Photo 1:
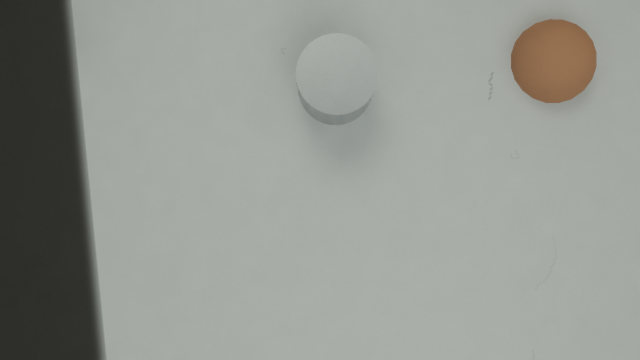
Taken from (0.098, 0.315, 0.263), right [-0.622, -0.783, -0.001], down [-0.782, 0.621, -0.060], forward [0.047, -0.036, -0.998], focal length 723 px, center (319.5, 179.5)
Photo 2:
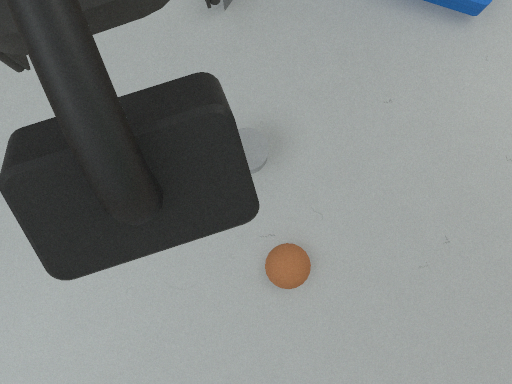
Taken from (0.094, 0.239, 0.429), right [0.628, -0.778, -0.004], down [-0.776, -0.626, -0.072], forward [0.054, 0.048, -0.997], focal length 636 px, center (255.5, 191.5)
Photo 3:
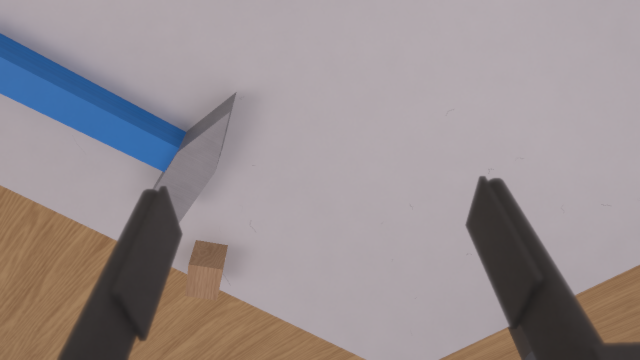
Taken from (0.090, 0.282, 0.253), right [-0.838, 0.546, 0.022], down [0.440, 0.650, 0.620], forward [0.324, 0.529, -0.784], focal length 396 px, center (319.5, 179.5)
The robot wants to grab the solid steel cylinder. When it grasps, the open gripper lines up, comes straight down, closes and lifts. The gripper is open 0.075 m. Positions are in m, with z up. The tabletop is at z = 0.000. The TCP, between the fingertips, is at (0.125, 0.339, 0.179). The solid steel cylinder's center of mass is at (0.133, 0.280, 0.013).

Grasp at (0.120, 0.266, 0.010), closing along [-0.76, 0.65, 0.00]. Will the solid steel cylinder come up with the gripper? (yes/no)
no
